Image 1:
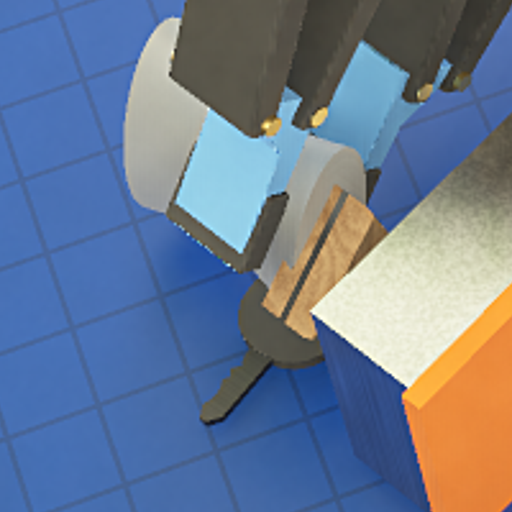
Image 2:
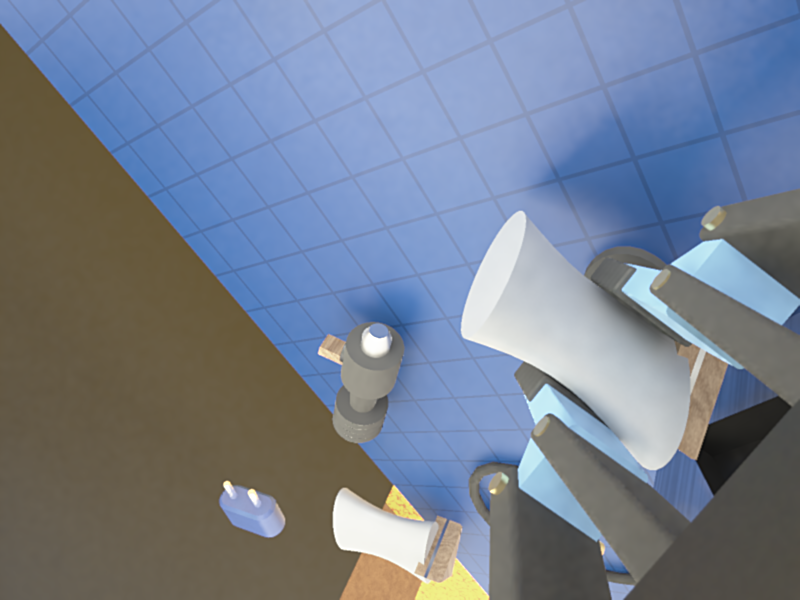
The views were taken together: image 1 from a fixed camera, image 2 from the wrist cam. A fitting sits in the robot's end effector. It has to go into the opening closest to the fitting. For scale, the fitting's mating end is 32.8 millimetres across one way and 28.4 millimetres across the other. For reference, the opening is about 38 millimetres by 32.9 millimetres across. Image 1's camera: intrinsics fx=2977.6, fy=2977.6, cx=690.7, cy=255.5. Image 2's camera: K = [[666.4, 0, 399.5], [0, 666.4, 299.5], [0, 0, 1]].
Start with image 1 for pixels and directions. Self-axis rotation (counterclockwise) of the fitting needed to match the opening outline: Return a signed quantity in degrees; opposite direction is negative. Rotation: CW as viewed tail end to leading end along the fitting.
-17

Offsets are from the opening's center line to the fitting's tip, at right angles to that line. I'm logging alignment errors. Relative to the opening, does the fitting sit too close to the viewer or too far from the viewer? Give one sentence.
It sits too far from the viewer.

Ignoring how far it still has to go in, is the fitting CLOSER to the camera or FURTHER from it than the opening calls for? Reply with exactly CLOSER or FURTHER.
FURTHER

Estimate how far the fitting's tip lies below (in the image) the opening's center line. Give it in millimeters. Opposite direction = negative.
4.0

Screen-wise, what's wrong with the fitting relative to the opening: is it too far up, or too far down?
It's too far down on the screen.

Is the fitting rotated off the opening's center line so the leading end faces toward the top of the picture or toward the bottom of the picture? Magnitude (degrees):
0°

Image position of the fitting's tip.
(367, 273)

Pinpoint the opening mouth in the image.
(419, 289)

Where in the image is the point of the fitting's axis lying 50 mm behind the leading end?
(200, 145)

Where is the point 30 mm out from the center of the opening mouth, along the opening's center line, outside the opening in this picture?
(316, 210)

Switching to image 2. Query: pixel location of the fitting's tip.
(687, 410)

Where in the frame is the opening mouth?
(734, 446)

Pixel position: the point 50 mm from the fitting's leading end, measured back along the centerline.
(533, 296)

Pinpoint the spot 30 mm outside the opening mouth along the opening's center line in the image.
(642, 378)

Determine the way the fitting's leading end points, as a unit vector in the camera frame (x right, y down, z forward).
[0.81, 0.58, 0.11]

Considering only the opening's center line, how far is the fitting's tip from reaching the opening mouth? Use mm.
12.8 mm

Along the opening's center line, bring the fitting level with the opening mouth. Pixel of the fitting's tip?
(725, 438)

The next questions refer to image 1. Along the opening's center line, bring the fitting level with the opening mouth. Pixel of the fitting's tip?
(411, 307)

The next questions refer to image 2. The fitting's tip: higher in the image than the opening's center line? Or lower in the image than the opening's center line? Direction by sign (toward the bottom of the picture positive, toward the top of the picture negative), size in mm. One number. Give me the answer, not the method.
-0.3
